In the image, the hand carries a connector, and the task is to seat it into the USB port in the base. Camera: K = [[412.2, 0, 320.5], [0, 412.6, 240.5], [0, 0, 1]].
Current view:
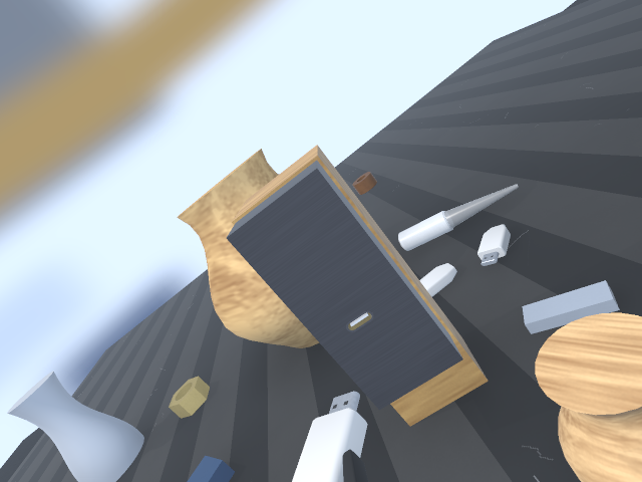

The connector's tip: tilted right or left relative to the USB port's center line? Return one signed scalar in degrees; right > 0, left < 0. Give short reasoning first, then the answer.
Tip at (346, 396)
20 mm back along its center line: (324, 474)
If it were straight, that would be at (353, 464)
The difference has a component of 30.9 px left
At about 4.78 px/mm, that's 30.9 / 4.78 = 6.5 mm
Its rear end leans asin(6.5 / 20) = 19° that way, so its tip points right
Answer: 19
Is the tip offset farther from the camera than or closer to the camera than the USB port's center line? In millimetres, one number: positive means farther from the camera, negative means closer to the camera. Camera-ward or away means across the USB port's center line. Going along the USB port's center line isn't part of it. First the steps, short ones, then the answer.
Tip at (346, 396), USB port at (359, 321)
Gap along the axis ≈ 29.8 mm
Pushed straight in, it lands at (340, 332)
Its miss has a component of 8.3 px farther from the camera
Scale that way ≈ 2.75 px/mm
Offset = 8.3 / 2.75 = 3.0 mm
Answer: 3.0
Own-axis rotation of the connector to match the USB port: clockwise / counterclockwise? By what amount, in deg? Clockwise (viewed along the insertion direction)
Clockwise, 3 degrees
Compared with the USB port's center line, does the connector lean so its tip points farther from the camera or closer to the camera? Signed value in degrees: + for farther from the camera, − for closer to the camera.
-10
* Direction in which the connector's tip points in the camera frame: [0.28, -0.52, 0.81]
